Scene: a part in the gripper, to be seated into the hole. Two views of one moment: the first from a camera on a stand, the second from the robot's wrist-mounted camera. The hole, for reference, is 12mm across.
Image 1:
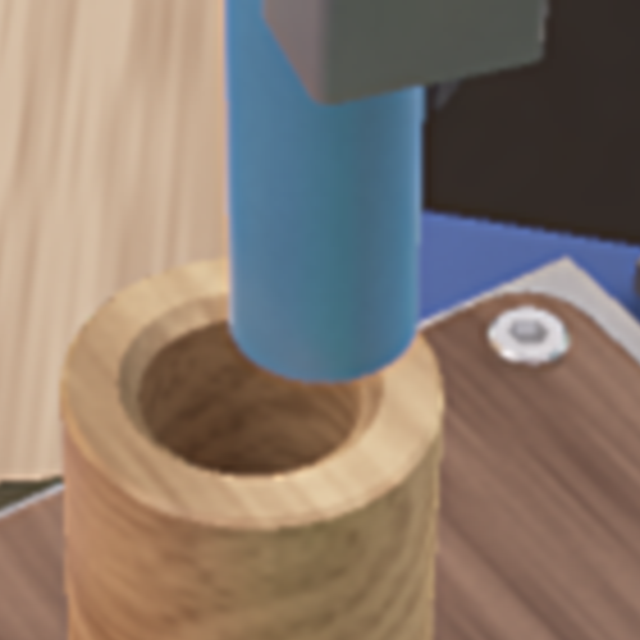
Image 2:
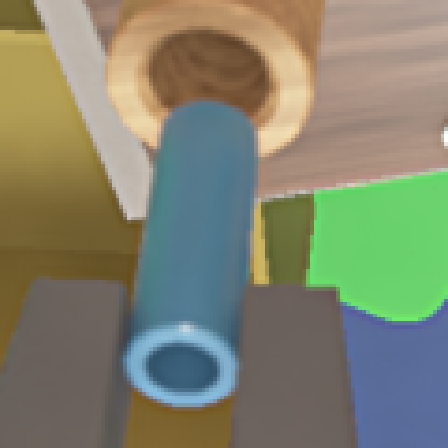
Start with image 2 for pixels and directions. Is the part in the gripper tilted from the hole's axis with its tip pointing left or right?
left
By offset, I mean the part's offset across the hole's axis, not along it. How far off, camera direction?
4 mm too far from the camera.
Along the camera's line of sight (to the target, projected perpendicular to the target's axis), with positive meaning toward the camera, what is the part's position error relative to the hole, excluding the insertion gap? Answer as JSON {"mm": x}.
{"mm": -4}
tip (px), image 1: [323, 320]
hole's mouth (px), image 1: [249, 382]
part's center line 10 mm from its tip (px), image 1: [323, 174]
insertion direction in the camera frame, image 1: [0.09, 0.79, 0.61]
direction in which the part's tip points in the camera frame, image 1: [0.10, 0.82, 0.57]
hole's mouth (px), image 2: [207, 87]
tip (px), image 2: [208, 141]
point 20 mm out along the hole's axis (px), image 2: [180, 223]
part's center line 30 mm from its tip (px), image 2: [183, 363]
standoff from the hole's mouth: 3 mm
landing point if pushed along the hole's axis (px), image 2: [212, 120]
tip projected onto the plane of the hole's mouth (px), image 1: [322, 362]
